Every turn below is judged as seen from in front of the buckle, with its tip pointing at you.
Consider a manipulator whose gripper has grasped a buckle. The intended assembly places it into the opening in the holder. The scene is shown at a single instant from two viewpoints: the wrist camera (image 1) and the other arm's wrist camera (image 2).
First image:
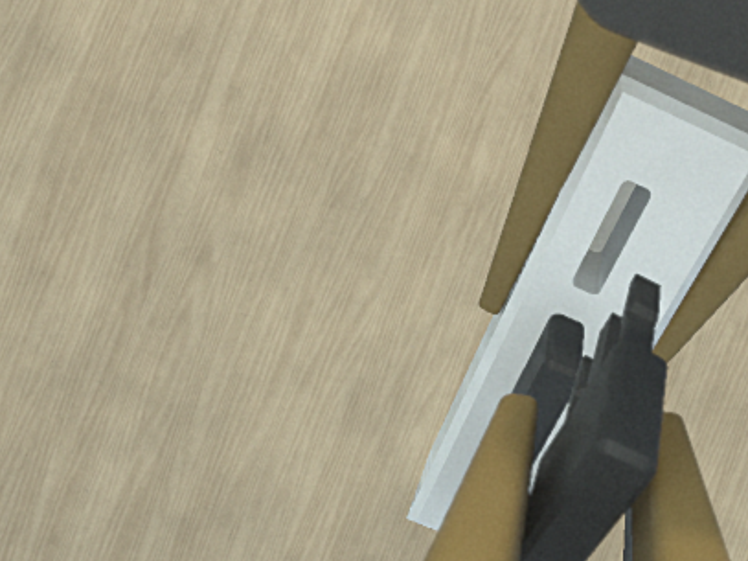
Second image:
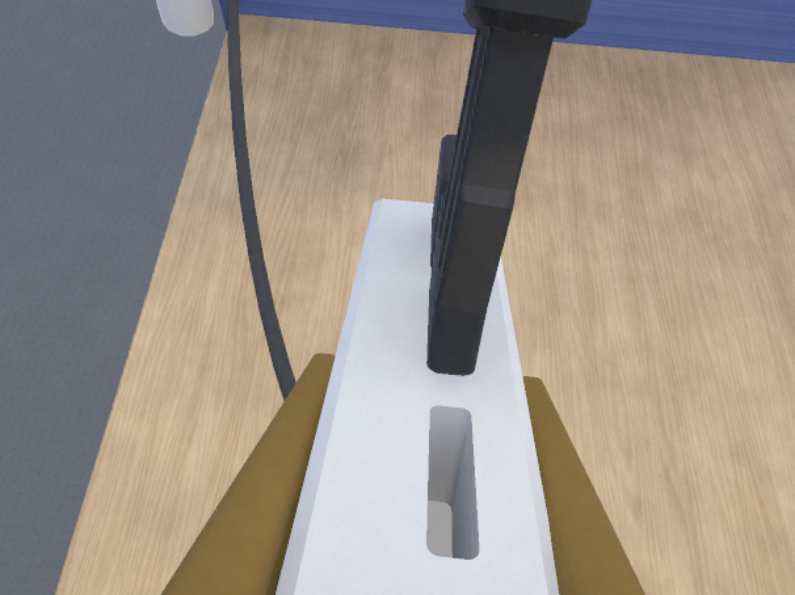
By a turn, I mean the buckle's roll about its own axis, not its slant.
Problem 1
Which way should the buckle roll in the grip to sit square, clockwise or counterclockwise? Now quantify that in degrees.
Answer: Clockwise, 20.3 deg
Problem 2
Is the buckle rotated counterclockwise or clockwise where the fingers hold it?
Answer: Counterclockwise
